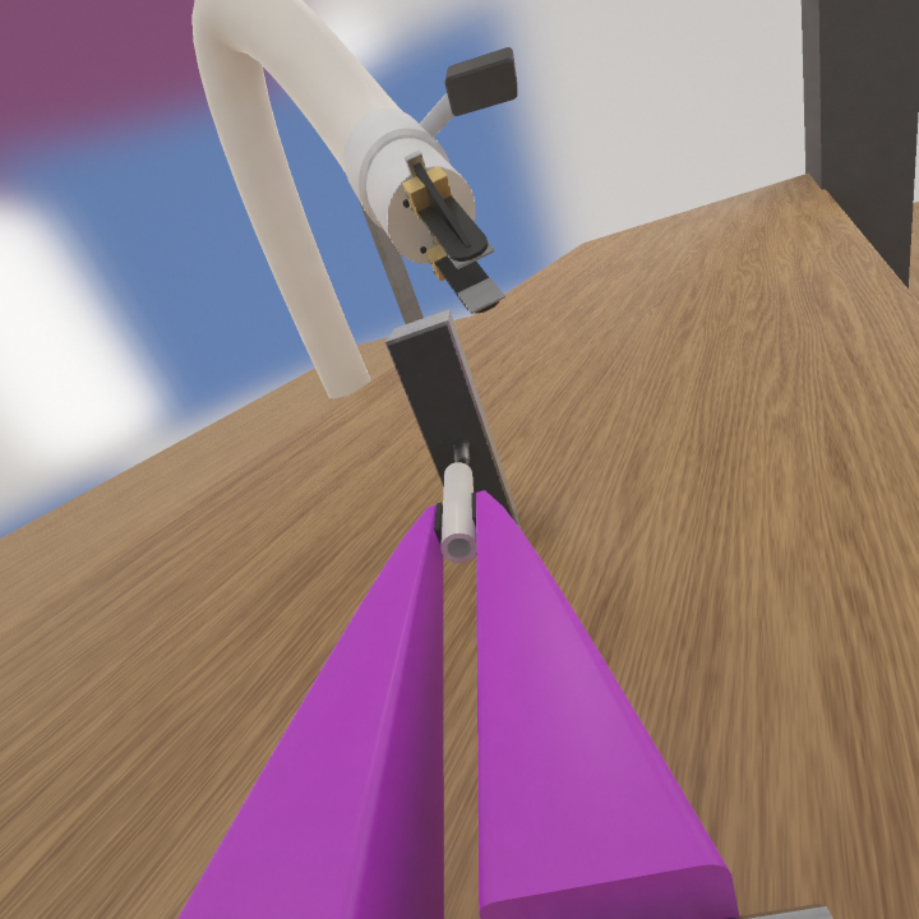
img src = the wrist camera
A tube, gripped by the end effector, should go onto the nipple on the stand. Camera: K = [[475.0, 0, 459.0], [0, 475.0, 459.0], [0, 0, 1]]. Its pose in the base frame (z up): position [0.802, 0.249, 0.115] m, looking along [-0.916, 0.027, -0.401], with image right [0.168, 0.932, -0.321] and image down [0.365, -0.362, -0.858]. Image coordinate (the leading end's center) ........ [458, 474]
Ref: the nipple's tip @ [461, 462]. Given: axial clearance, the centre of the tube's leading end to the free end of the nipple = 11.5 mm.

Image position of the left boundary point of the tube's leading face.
[444, 474]
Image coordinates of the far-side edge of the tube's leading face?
[458, 486]
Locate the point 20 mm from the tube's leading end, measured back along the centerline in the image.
[458, 500]
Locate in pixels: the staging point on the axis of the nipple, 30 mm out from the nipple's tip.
[462, 497]
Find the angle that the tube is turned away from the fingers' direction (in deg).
1
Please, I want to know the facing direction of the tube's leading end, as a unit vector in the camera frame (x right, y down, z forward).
[-0.01, -0.43, 0.90]
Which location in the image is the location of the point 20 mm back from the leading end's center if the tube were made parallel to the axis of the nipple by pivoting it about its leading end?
[458, 499]
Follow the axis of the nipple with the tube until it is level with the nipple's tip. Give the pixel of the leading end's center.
[458, 462]
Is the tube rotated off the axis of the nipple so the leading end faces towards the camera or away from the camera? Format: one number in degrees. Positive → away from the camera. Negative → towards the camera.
-1
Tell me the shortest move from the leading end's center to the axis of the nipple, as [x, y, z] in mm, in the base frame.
[0.3, 1.5, -0.3]
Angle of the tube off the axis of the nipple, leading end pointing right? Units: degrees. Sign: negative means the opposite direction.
0
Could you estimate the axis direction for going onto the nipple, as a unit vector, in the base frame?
[-0.98, 0.17, 0.00]
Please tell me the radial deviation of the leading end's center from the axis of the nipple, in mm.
1.5
